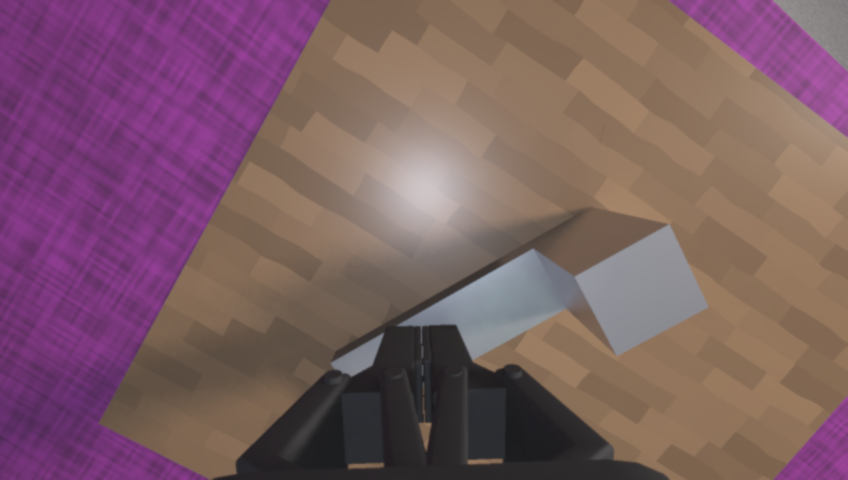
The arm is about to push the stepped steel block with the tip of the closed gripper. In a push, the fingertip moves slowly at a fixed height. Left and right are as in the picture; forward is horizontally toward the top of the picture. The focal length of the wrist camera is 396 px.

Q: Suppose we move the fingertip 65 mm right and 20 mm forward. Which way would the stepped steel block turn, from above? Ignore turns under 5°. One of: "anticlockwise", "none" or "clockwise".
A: none

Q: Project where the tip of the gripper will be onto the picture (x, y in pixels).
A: (612, 295)

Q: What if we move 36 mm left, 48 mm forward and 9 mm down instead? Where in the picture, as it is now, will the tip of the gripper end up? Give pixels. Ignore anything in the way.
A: (318, 211)
